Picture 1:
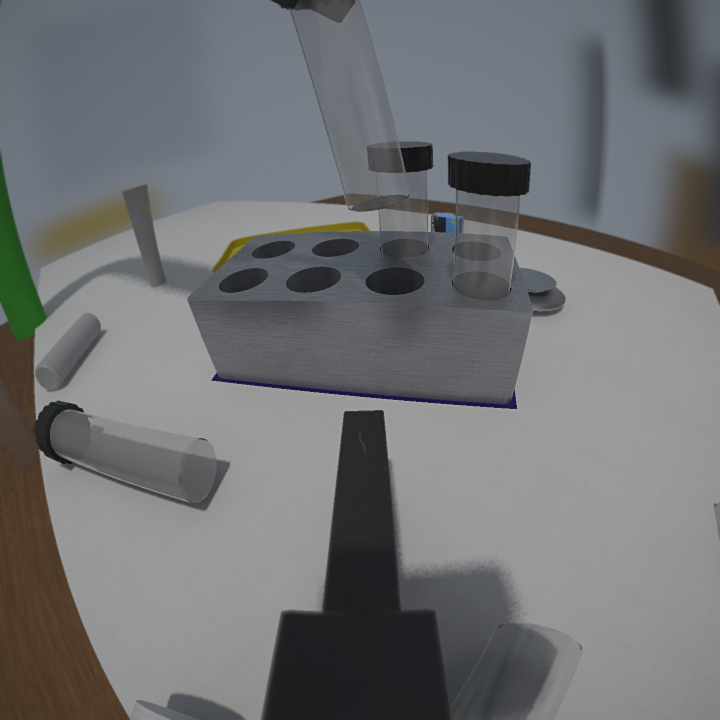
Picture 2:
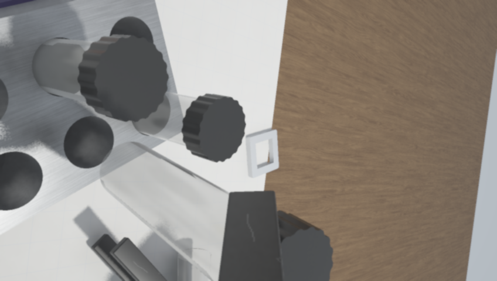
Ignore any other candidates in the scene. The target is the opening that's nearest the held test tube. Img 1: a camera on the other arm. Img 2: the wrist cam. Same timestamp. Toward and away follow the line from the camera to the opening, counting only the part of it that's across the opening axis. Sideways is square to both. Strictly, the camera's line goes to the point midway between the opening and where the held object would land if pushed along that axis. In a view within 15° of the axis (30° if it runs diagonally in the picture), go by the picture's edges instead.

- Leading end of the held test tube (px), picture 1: (379, 202)
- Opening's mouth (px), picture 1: (394, 280)
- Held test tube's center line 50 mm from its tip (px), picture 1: (351, 95)
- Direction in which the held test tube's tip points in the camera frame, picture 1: [0.24, 0.78, 0.58]
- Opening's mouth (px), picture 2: (90, 142)
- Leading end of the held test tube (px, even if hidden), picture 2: (127, 169)
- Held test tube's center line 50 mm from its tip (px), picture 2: (181, 206)
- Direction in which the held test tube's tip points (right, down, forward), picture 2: [-0.64, -0.25, 0.73]
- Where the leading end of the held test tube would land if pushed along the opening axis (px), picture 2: (84, 151)
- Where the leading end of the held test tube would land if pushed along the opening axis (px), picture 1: (384, 283)

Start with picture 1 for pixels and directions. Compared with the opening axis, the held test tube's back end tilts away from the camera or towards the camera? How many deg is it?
Away, 2°

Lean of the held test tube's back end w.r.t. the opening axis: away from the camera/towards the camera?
Away

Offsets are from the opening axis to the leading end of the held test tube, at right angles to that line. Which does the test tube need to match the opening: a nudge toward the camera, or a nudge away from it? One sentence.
It needs a nudge away from the camera.

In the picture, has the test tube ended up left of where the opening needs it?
Yes

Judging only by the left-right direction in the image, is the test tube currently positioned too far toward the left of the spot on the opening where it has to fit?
Yes

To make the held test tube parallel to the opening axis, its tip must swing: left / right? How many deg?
Left, 9°

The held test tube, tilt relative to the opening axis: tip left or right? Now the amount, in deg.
Right, 9°

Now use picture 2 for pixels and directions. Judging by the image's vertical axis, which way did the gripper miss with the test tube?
Down

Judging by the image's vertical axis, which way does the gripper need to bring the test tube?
Up

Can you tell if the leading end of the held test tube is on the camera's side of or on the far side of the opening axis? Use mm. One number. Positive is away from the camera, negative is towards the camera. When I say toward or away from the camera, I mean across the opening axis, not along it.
-0.7
